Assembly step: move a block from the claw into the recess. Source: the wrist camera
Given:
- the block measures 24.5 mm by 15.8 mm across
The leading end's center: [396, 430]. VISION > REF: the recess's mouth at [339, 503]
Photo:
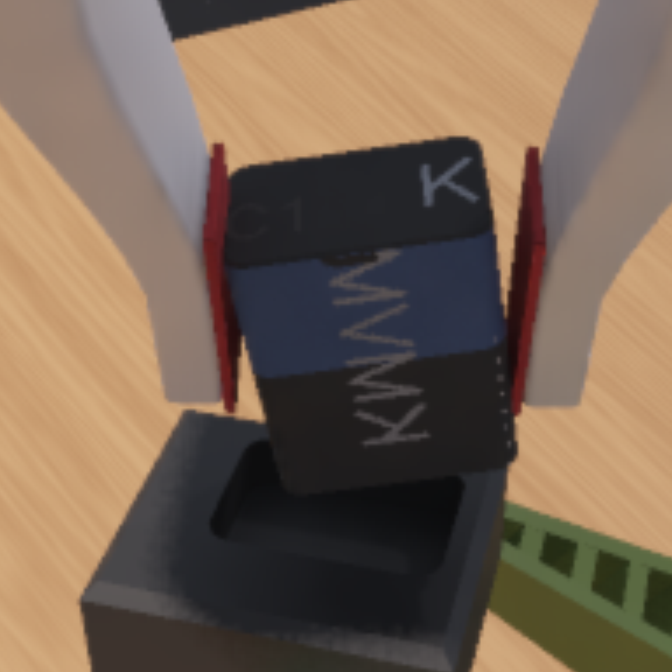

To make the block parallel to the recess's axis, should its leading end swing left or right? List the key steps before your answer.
Leading end at [396, 430]
30 mm back along its center line: [355, 201]
If it were straight, that would be at [402, 185]
The difference has a component of 47.5 px left
At about 10.84 px/mm, that's 47.5 / 10.84 = 4.4 mm
Its tail end leans asin(4.4 / 30) = 8° that way, so its leading end points right
=> Left

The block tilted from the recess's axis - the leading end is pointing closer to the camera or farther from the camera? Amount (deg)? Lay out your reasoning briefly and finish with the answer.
If it were straight, the block would be seen about 49° from end-on
It's seen about 45° from end-on
Its tail end leans 49 - 45 = 4° closer to the camera, so its leading end points farther from the camera
=> 4 deg farther

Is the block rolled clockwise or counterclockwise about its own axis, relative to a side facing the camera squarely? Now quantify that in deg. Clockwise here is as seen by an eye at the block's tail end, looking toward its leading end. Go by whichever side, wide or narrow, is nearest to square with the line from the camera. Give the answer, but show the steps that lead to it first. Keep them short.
Across its leading end, its midline runs from [286, 444] to [508, 415]
Square to the camera, that would run from [286, 450] to [507, 410]
So it's rolled about 4° clockwise
=> 4 deg clockwise

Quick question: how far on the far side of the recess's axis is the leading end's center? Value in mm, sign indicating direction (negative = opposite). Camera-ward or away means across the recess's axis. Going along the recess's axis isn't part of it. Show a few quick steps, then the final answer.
Leading end at [396, 430], recess at [339, 503]
Gap along the axis ≈ 8.3 mm
Pushed straight in, it lands at [395, 487]
Its miss has a component of 16.3 px farther from the camera
Scale that way ≈ 6.33 px/mm
Offset = 16.3 / 6.33 = 2.6 mm
=> +2.6

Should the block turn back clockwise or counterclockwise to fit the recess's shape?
clockwise

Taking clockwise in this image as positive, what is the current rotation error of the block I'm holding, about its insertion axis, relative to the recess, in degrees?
-16°

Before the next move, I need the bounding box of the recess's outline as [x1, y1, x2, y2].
[201, 435, 469, 580]
